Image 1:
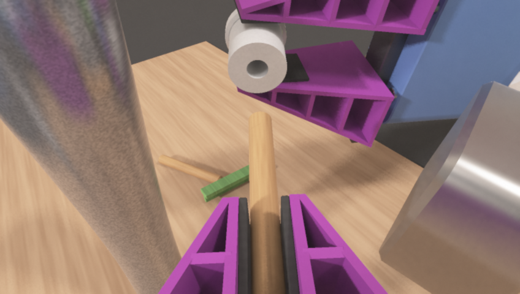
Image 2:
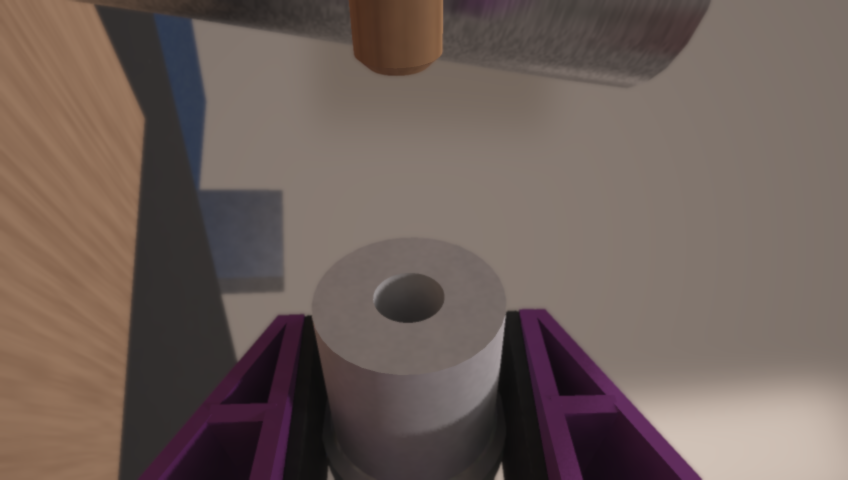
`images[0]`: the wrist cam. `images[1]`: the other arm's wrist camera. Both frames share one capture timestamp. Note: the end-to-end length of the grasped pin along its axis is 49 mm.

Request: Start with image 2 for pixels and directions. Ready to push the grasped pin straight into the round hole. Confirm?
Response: Yes. It's lined up and straight, so slide it straight in.

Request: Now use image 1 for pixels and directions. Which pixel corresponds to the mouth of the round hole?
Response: (257, 69)

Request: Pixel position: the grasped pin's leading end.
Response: (259, 118)

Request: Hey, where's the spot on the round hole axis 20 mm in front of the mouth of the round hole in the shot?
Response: (259, 112)

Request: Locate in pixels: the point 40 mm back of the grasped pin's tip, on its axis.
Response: (267, 263)

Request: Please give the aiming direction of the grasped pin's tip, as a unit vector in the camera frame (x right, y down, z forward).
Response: [-0.03, -0.73, 0.68]

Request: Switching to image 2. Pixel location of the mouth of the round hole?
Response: (408, 296)

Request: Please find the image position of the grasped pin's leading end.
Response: (398, 64)

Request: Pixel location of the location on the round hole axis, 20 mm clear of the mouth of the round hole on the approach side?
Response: (400, 95)

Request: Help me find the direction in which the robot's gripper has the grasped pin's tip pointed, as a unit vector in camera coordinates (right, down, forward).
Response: [0.02, 0.78, 0.63]

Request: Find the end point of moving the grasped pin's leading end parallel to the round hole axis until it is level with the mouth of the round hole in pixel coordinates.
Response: (408, 297)

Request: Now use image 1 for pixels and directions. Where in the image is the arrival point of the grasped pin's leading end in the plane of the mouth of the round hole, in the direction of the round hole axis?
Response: (257, 69)
